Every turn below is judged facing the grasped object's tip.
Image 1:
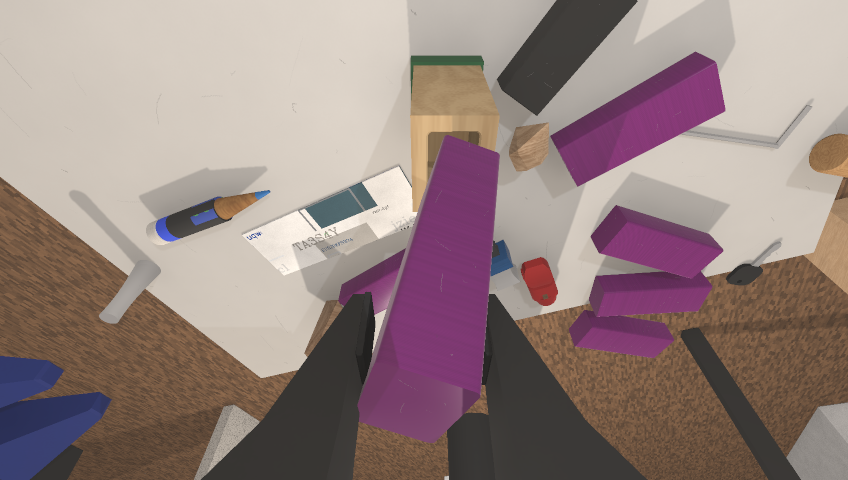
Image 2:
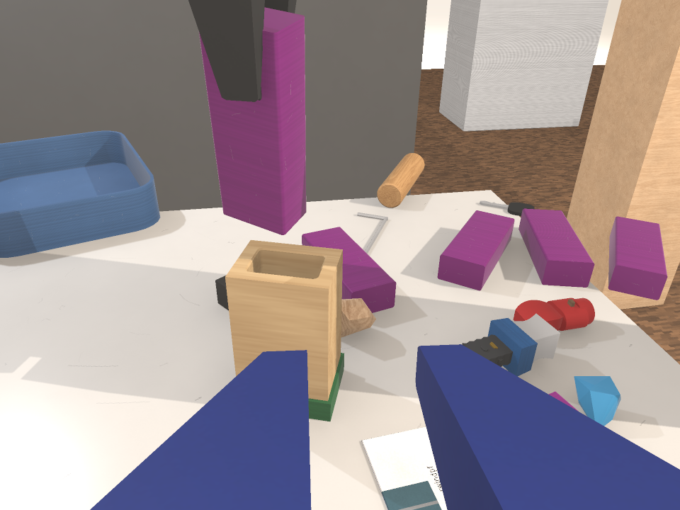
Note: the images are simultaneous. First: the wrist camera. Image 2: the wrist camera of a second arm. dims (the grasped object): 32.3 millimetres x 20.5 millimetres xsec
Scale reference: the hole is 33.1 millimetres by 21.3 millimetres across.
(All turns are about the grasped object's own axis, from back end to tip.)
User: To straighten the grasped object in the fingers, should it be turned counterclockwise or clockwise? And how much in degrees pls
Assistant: Clockwise, 16°
